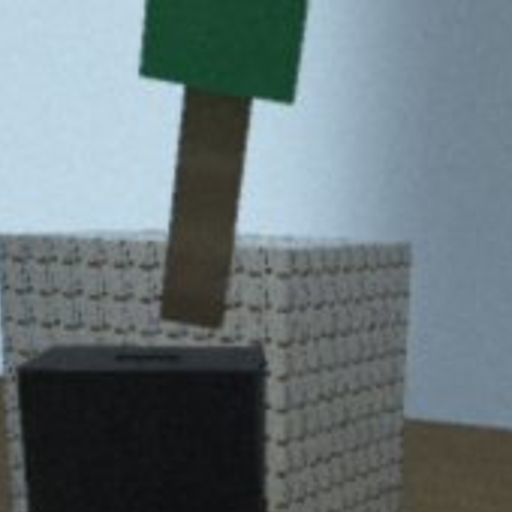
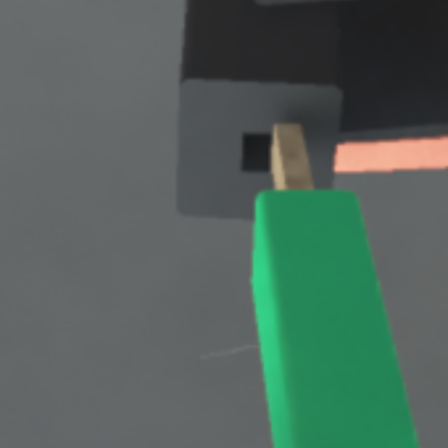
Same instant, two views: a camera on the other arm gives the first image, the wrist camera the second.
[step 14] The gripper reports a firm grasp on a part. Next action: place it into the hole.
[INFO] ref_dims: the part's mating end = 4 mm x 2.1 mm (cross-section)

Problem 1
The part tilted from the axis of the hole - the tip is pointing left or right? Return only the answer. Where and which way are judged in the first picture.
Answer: left

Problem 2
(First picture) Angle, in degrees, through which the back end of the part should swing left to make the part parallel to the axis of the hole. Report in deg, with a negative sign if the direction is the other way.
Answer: +9

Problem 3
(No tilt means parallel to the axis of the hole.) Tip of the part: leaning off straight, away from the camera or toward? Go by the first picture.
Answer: Away

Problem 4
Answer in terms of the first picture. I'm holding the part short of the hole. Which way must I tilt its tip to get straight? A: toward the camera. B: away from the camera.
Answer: A

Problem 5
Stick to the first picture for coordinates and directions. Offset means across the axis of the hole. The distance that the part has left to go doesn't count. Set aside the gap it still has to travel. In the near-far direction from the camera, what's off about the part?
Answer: It's too near the camera.

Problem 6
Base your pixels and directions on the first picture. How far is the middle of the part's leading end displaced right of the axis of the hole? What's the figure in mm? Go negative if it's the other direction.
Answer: +3
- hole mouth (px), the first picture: (148, 357)
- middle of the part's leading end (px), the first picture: (191, 322)
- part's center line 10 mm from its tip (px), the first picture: (211, 158)
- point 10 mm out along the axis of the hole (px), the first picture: (140, 197)
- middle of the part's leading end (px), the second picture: (286, 144)
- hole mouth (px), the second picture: (256, 153)
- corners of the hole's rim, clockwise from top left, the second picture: (243, 132), (272, 134), (269, 173), (241, 172)
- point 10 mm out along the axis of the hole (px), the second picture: (255, 235)
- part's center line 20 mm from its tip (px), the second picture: (313, 290)
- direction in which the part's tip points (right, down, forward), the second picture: [0.00, -0.46, 0.89]
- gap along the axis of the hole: 2 mm
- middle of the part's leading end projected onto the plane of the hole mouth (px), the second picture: (286, 125)
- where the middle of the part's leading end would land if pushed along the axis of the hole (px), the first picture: (192, 361)

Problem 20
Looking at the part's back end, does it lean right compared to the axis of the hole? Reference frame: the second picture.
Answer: yes

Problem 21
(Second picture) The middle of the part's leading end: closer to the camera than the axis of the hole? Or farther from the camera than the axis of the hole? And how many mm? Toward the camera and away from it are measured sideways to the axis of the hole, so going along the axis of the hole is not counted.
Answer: 3 mm closer
